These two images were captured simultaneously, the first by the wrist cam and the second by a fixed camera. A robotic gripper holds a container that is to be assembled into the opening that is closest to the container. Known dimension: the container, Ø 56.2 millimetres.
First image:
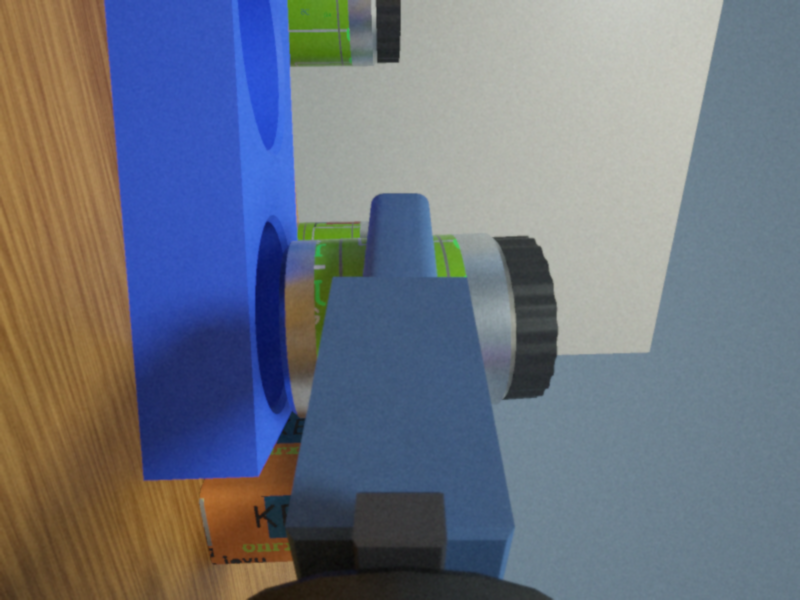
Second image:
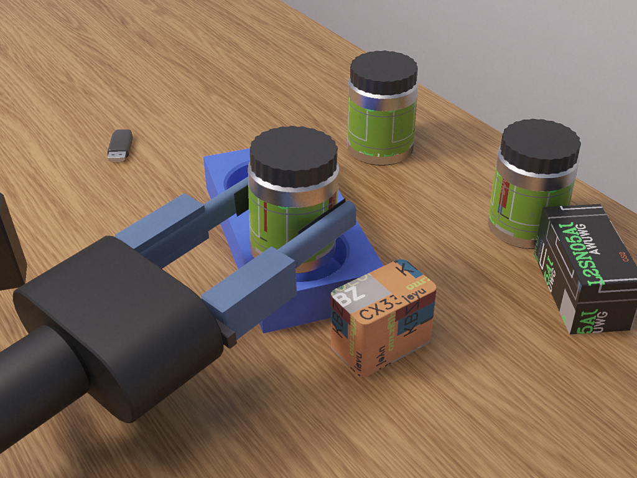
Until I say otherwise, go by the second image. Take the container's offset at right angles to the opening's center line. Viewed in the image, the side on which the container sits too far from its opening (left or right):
Left
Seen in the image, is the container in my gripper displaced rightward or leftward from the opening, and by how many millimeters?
Leftward, 6 mm
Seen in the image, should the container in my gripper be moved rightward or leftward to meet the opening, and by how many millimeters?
Rightward, 6 mm
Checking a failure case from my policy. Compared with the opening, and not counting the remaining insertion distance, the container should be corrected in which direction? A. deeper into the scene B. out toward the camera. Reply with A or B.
A
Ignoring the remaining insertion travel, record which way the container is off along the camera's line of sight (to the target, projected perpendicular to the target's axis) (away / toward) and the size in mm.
Toward, 6 mm
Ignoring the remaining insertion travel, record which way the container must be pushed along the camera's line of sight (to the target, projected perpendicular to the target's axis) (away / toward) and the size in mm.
Away, 6 mm
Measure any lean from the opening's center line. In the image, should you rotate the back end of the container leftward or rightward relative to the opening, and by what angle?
Leftward, 1.8°
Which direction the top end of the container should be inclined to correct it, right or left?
It should be inclined to the left.
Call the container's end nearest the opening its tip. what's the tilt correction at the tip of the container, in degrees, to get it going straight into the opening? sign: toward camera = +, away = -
-1.8°
